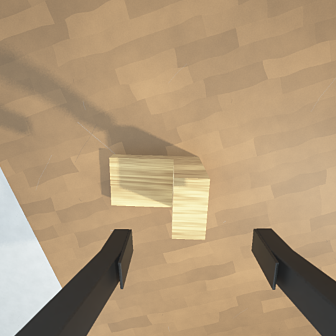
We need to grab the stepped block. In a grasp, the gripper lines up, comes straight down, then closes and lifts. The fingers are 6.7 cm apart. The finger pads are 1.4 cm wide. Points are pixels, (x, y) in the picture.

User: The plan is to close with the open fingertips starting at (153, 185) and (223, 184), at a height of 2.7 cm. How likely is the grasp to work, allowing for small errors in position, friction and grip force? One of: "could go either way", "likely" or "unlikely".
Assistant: likely
